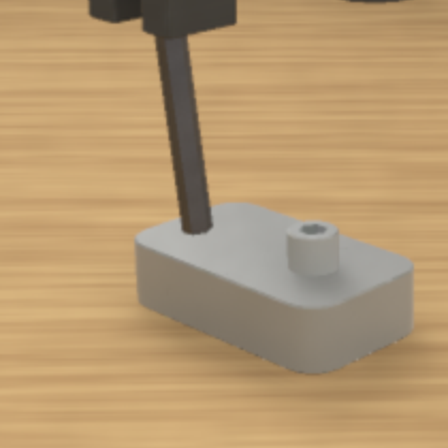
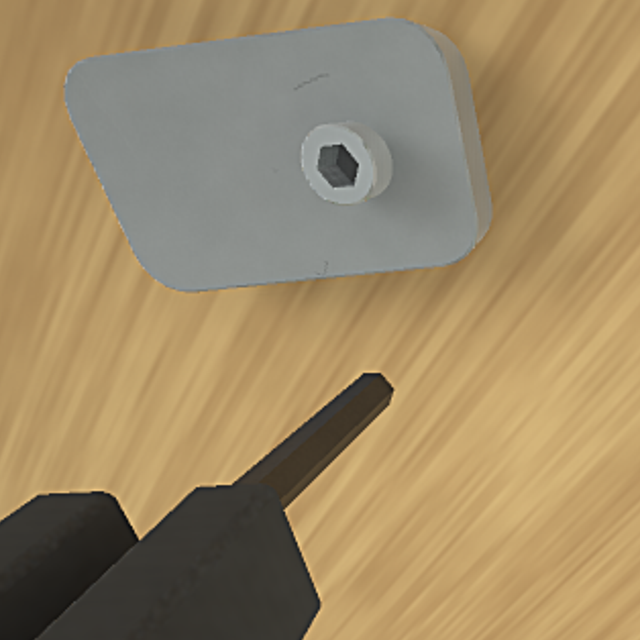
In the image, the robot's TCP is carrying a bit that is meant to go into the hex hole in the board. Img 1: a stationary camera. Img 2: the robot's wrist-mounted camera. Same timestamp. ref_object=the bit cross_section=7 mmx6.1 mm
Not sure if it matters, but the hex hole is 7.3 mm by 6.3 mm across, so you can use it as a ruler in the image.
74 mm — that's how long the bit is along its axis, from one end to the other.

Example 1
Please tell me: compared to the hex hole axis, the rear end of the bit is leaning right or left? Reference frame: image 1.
Left

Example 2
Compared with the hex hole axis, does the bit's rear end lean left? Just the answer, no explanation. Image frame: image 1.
Yes

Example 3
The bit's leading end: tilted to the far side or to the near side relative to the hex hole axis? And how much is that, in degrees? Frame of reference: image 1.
6 degrees to the near side

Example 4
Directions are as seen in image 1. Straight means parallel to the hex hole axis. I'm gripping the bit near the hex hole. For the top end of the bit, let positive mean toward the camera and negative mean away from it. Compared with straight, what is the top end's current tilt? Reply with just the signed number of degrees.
-6

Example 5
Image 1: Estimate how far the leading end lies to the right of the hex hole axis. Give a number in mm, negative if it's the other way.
-26.3

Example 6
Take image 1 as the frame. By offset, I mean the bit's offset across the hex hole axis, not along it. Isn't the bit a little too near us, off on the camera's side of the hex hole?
Yes

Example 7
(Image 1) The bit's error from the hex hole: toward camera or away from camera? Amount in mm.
Toward camera, 24.1 mm.
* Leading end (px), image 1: x=197, y=231
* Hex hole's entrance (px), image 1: x=312, y=229
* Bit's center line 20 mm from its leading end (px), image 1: x=185, y=143
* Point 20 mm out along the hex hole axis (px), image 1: x=312, y=149
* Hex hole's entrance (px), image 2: x=337, y=166
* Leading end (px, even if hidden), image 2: x=377, y=388
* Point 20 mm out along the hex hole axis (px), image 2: x=283, y=181
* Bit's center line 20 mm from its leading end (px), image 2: x=319, y=441
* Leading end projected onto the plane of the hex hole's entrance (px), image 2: x=393, y=367
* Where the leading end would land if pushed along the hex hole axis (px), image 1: x=199, y=271
